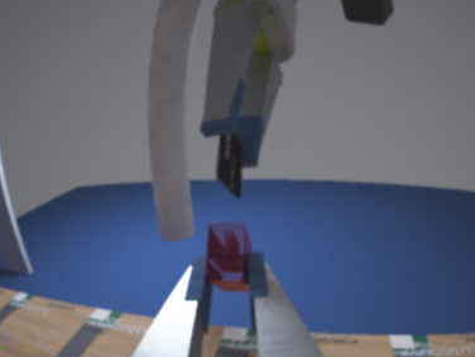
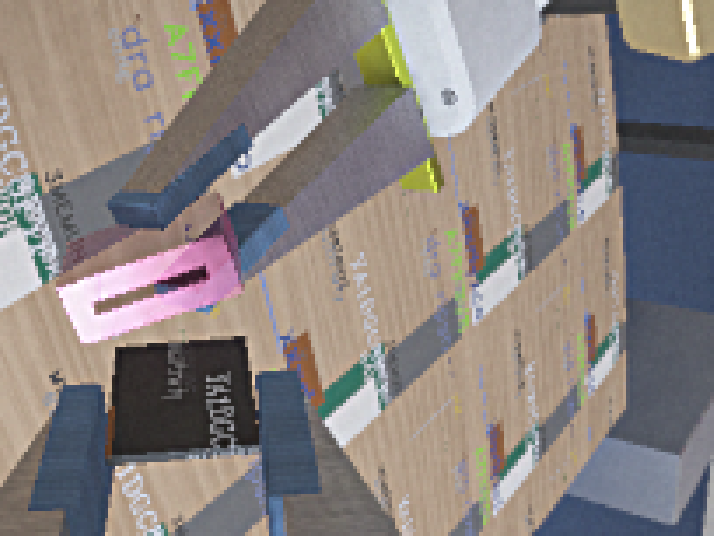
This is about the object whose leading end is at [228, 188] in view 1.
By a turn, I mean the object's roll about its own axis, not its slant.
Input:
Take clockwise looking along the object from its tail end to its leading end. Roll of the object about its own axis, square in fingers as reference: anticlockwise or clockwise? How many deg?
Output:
0°
